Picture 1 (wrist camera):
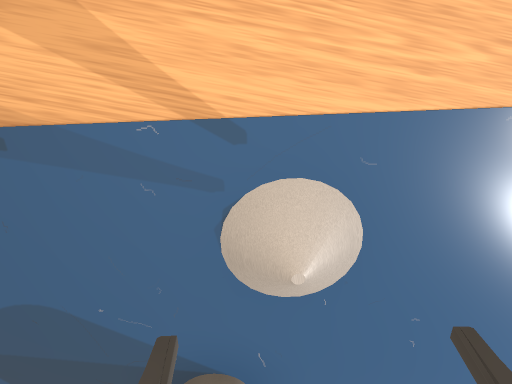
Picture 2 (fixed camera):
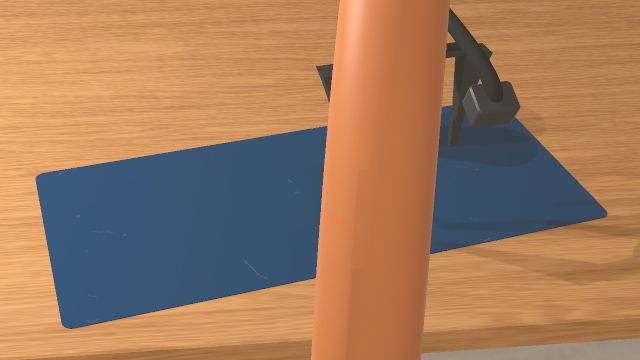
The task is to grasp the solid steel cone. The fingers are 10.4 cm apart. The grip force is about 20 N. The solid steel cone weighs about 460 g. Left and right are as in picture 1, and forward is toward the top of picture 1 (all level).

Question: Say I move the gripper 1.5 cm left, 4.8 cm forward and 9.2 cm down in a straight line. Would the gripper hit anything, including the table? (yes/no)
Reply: yes
